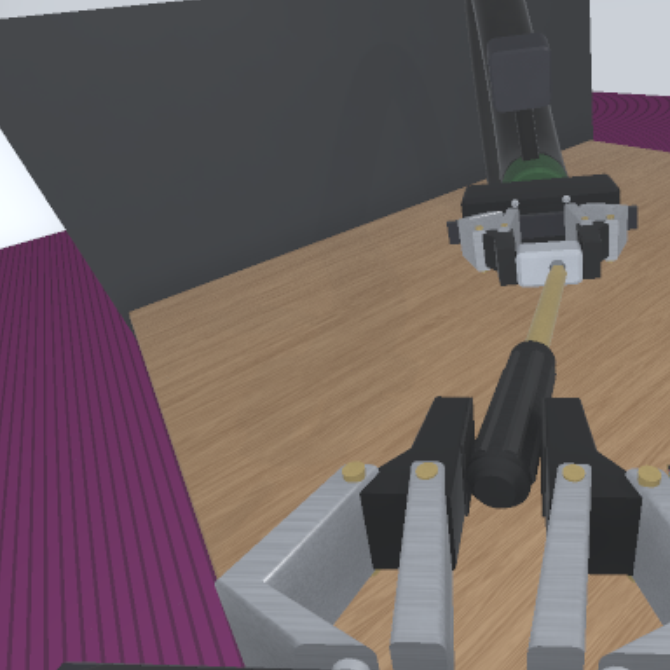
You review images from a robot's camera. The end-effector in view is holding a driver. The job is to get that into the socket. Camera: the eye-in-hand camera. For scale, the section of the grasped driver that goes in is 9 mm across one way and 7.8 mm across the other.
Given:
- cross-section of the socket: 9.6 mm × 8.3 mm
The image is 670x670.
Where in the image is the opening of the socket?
(557, 267)
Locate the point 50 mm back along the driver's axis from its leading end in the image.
(545, 314)
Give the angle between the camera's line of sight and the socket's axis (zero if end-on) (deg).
23.5 degrees
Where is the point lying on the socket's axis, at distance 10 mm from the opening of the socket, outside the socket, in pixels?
(558, 275)
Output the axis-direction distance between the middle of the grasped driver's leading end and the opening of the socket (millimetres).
20 mm
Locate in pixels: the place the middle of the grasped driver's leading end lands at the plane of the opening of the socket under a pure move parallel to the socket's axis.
(556, 257)
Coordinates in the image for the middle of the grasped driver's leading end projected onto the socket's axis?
(559, 283)
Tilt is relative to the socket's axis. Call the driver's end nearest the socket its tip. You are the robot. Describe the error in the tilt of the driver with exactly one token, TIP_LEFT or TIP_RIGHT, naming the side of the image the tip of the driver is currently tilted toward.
TIP_RIGHT
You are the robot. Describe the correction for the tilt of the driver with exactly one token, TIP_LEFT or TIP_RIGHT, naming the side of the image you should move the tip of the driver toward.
TIP_LEFT
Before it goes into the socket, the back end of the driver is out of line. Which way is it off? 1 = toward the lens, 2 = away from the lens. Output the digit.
1
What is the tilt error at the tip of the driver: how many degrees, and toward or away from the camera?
4.9° away from the camera
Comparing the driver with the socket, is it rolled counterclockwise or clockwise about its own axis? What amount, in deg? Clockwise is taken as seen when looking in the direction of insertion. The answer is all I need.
clockwise, 3.9 degrees
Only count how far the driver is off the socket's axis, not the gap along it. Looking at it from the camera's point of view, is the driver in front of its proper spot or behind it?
front
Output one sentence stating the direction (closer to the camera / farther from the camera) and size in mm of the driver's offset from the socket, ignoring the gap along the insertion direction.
The driver is 6 mm closer to the camera.
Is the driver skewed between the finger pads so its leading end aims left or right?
right
